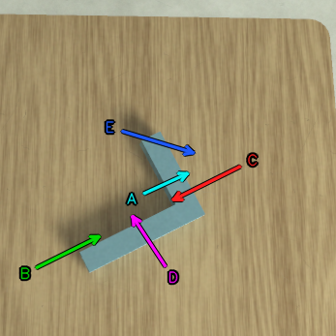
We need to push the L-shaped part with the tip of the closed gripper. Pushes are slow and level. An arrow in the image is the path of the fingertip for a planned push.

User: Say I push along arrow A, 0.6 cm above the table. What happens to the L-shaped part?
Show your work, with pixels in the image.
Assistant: The push goes from [144, 193] to [187, 173].
In the image, it goes mostly right.
The center of mass is at [151, 210].
The push's line passes above the center of mass.
Pushing right, above the center of mass, turns it clockwise.
Answer: It slides, and turns clockwise by about 5° (seen from above).
